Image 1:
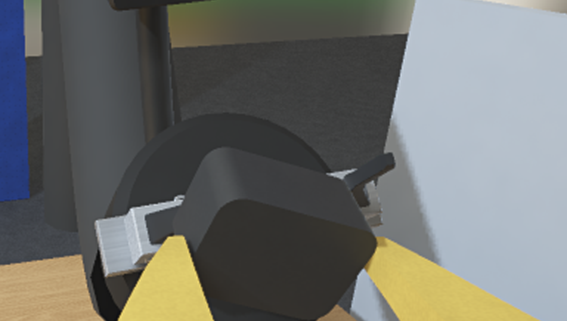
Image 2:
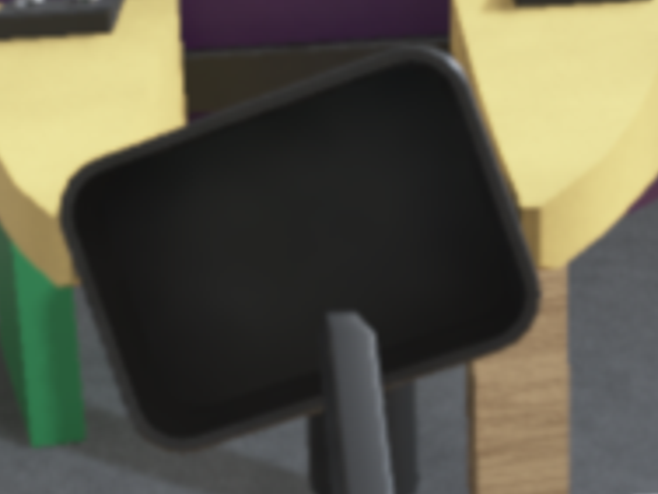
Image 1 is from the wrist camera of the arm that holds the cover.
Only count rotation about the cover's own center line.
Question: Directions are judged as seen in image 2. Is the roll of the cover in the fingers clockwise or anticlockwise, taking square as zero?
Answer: Anticlockwise
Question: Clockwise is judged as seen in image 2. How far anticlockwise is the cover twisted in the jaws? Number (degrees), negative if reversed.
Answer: 17
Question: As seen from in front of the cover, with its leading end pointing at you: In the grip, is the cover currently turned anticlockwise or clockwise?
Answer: Anticlockwise
